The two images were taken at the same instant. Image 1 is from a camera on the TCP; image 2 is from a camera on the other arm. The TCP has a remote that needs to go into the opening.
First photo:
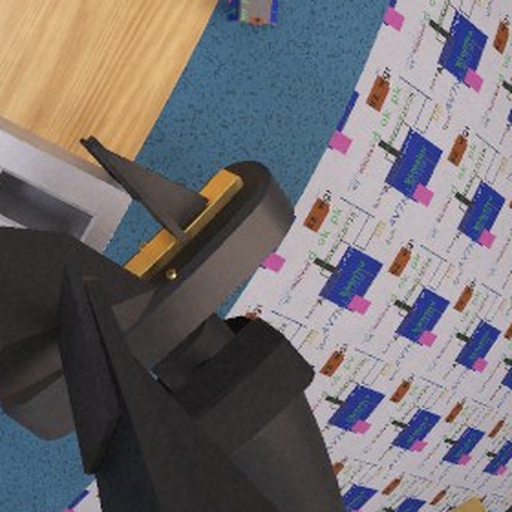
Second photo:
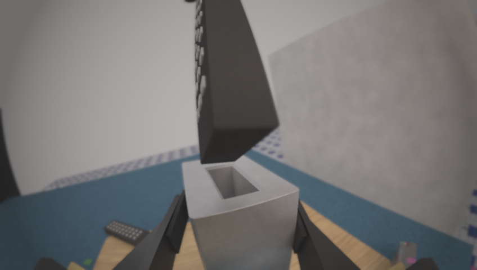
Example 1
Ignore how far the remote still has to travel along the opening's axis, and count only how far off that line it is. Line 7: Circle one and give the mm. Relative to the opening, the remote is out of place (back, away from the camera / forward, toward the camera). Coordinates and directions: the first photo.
Back, away from the camera, 23.0 mm
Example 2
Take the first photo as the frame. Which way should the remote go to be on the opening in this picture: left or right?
left
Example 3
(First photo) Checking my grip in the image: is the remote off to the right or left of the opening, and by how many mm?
Right, 18.0 mm
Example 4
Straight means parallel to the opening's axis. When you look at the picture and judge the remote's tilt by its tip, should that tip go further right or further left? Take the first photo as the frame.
The tip should go further left.
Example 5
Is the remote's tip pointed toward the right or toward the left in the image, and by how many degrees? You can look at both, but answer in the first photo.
Toward the right, 18°
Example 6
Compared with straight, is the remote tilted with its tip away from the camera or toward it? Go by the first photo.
It's tilted with its tip away from the camera.
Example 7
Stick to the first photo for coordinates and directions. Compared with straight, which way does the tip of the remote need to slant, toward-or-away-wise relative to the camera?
Toward the camera
